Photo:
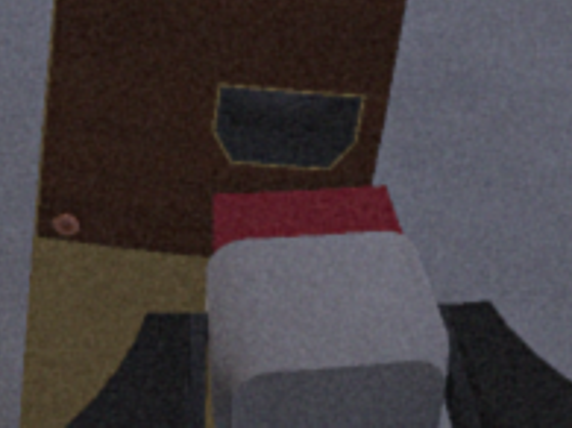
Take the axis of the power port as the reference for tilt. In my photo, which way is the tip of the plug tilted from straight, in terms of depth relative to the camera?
Toward the camera

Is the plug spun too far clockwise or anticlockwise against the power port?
anticlockwise

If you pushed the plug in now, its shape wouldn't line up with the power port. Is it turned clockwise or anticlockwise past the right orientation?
It's turned anticlockwise past it.

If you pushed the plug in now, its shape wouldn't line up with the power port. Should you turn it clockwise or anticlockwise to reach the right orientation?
Turn it clockwise.

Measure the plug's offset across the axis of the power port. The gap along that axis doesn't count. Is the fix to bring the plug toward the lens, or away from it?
Away from the lens, 4 mm.

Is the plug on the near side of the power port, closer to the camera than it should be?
Yes

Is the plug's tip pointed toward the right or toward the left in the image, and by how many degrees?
Toward the left, 3°

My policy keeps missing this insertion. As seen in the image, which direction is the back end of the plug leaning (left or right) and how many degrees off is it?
Right, 3 degrees

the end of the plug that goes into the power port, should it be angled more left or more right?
right
